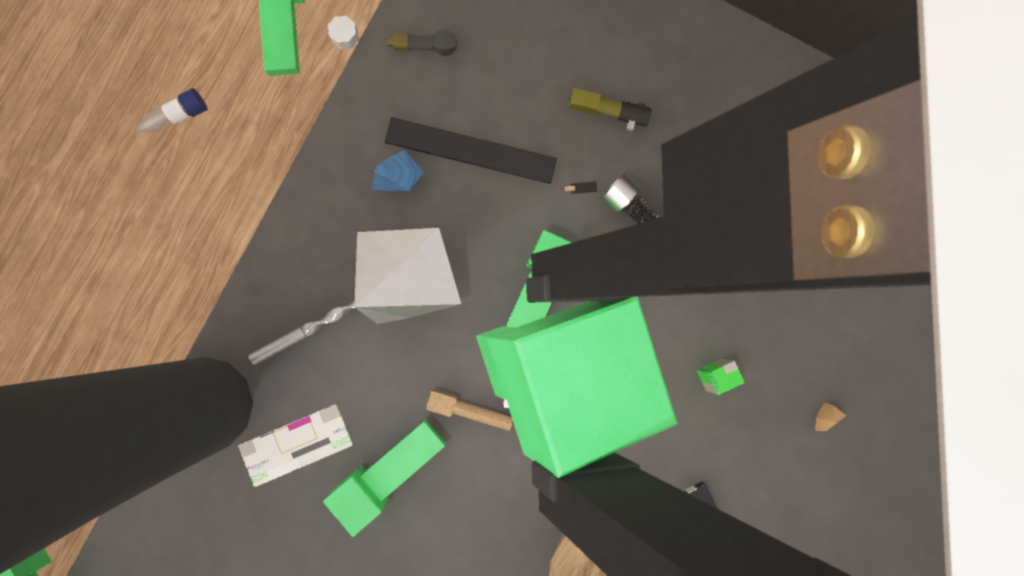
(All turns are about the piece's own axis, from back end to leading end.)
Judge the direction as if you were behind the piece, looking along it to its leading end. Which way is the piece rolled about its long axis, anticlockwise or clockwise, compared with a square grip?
Anticlockwise

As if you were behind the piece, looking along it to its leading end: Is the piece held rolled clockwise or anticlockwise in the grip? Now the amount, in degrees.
Anticlockwise, 17 degrees

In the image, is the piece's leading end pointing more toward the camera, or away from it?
Away

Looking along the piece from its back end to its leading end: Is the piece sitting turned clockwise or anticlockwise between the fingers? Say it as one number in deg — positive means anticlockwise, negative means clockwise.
+17

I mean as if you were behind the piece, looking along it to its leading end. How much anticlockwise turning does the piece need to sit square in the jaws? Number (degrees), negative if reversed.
-17
